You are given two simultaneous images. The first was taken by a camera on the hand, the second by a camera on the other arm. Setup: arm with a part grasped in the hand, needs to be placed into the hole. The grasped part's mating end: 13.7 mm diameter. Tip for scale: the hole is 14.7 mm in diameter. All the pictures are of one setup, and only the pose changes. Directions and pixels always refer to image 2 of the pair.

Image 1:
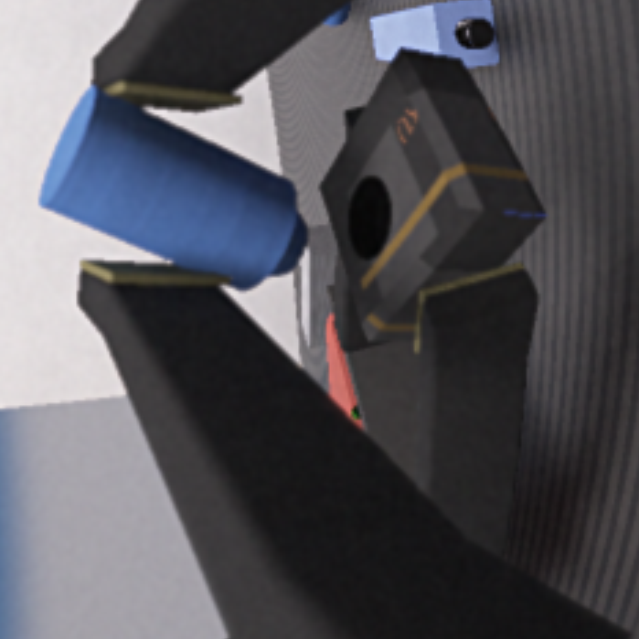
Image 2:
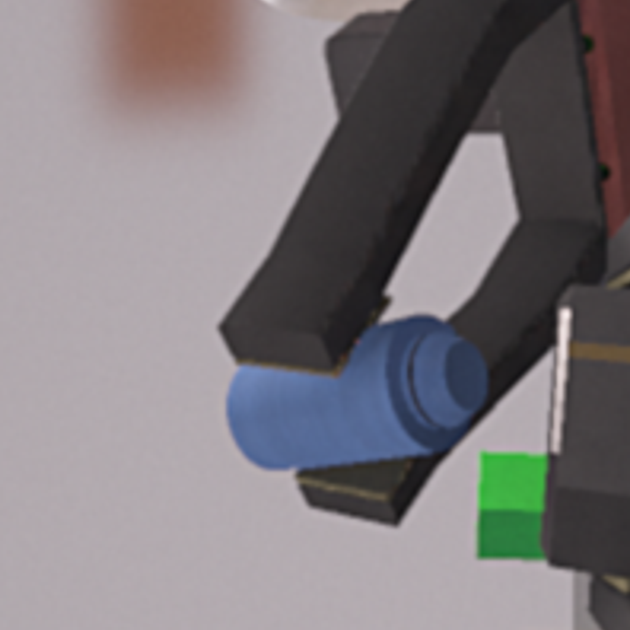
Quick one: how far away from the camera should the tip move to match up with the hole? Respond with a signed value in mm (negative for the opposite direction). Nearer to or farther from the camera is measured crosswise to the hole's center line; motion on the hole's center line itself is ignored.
5
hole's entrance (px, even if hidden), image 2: (573, 410)

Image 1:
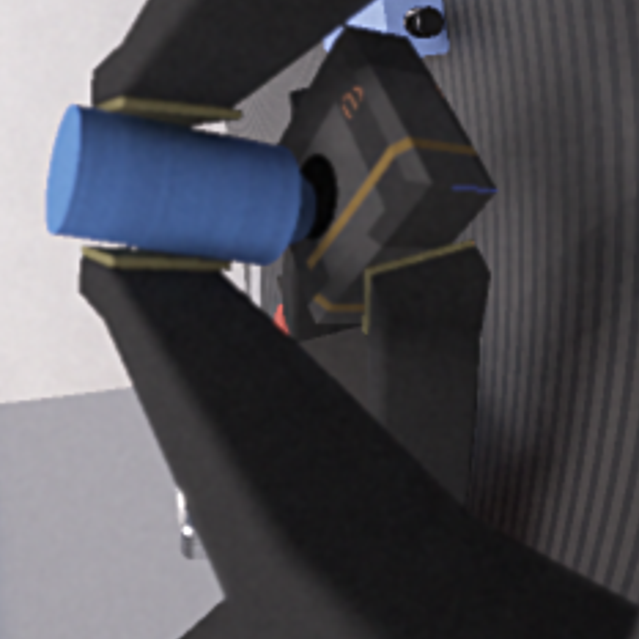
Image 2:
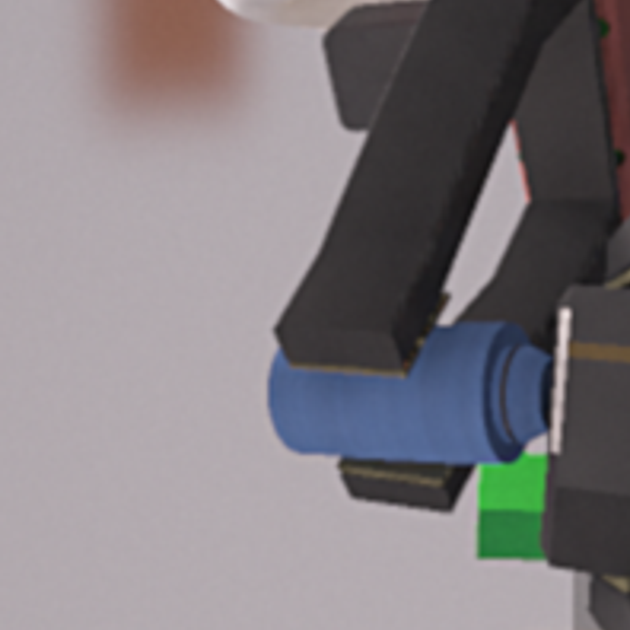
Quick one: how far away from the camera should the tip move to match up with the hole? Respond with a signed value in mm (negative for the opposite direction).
2
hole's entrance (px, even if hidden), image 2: (573, 410)

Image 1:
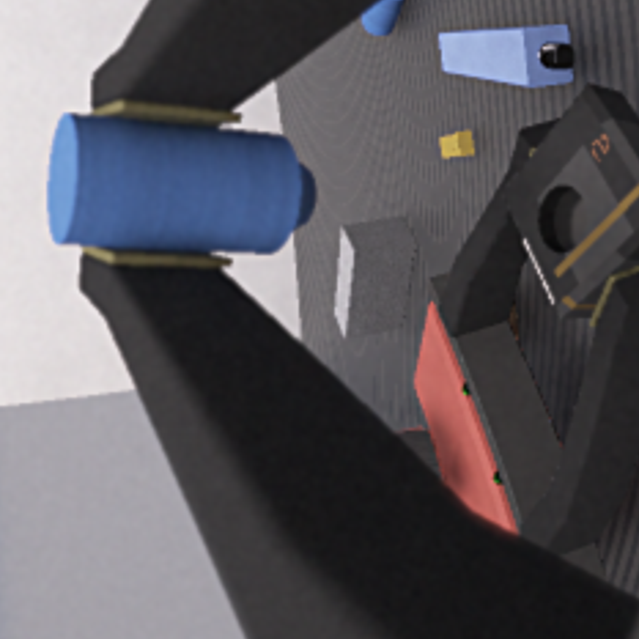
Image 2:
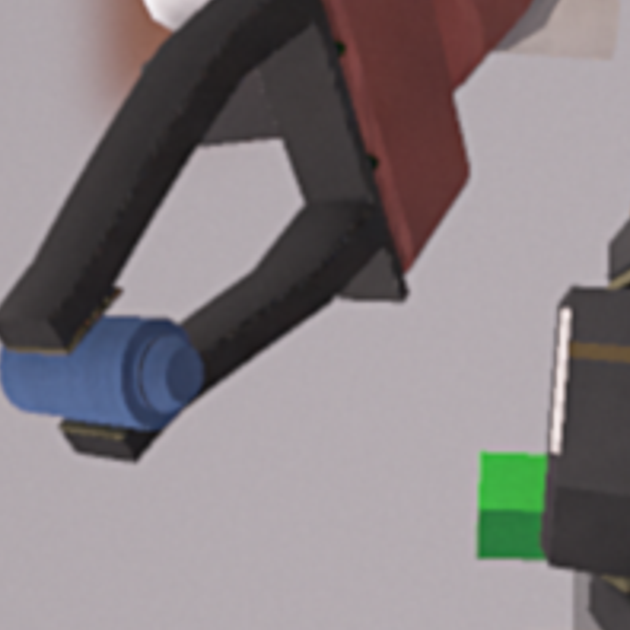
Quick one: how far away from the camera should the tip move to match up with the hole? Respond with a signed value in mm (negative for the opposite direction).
0
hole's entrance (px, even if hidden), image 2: (573, 410)

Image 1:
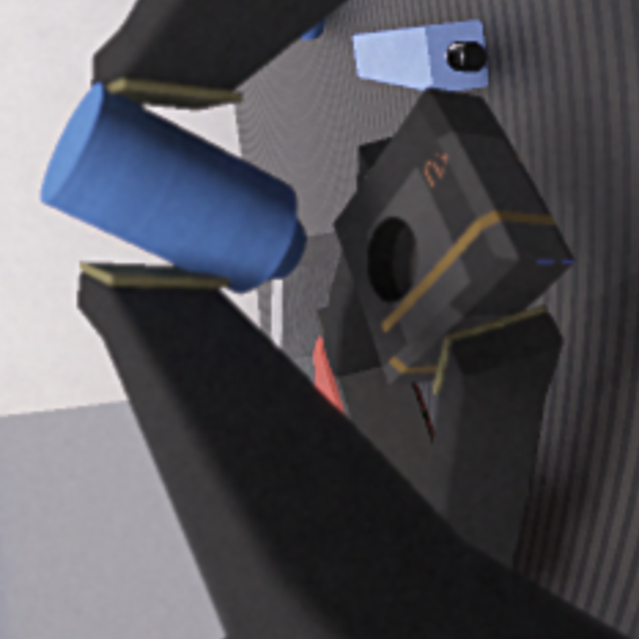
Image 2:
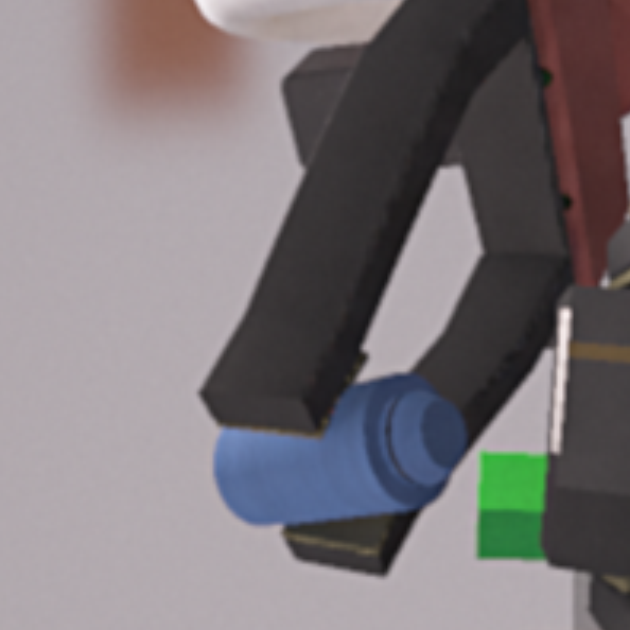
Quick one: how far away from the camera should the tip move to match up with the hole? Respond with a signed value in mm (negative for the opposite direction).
5
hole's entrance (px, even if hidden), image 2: (573, 410)
